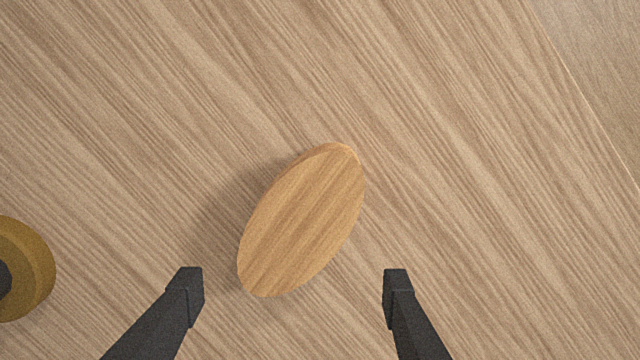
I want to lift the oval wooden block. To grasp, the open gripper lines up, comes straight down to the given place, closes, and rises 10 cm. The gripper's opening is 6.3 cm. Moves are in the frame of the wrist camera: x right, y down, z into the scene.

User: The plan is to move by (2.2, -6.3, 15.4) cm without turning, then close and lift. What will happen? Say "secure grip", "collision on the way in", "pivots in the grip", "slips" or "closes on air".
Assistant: slips

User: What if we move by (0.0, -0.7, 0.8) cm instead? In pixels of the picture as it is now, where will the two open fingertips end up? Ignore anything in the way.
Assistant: (211, 259) and (379, 261)

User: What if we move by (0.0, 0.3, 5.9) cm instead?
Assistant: (238, 260) and (363, 261)

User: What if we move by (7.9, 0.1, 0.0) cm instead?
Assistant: (426, 288) and (605, 290)

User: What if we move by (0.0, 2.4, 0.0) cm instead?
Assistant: (204, 354) and (382, 356)

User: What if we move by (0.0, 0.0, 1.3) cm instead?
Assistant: (214, 276) and (376, 277)

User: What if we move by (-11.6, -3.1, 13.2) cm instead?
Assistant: (92, 189) and (183, 189)

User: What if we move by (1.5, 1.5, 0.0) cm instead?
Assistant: (246, 327) and (424, 329)

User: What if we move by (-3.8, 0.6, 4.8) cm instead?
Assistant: (154, 271) and (286, 273)
